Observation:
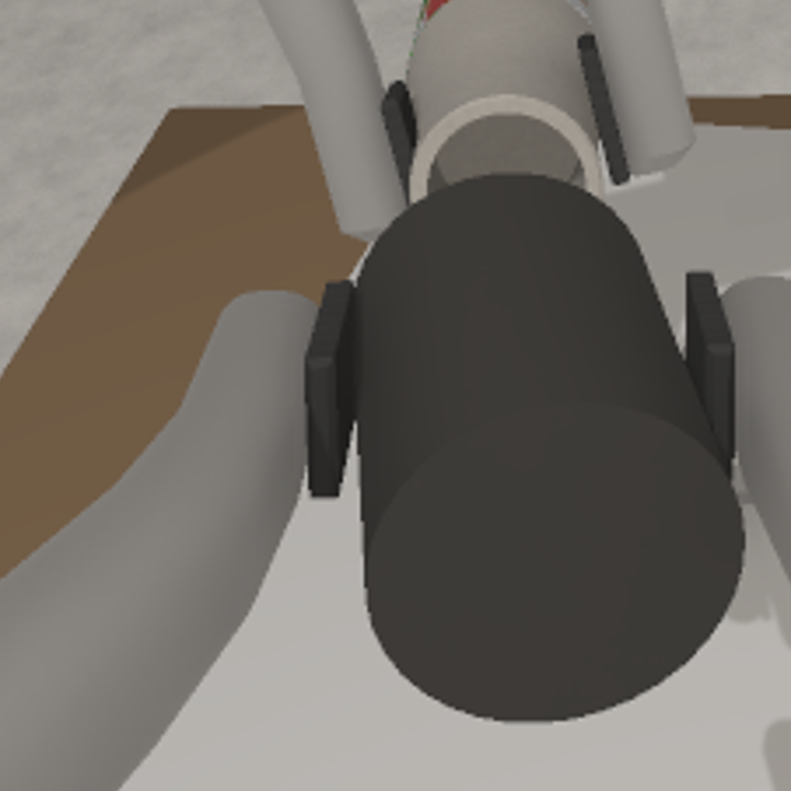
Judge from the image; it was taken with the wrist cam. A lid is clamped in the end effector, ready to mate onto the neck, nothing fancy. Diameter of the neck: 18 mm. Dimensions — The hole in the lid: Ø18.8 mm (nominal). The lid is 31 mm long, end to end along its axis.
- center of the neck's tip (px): (506, 189)
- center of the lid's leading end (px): (502, 306)
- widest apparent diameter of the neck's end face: 194 px
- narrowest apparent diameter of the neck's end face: 183 px
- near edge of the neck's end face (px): (508, 96)
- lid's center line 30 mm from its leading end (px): (556, 555)
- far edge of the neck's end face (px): (505, 280)
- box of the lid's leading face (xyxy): [351, 171, 648, 434]
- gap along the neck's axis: 28.2 mm
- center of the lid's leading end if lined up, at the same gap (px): (505, 306)
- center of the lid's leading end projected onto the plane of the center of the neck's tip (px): (504, 189)
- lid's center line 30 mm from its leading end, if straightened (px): (498, 500)
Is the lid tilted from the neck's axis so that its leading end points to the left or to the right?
left
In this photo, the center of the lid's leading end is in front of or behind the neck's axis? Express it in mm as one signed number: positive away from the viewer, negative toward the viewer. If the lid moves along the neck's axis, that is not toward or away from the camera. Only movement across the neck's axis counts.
0.0
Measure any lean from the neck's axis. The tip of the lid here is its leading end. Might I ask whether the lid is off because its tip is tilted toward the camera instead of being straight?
Yes
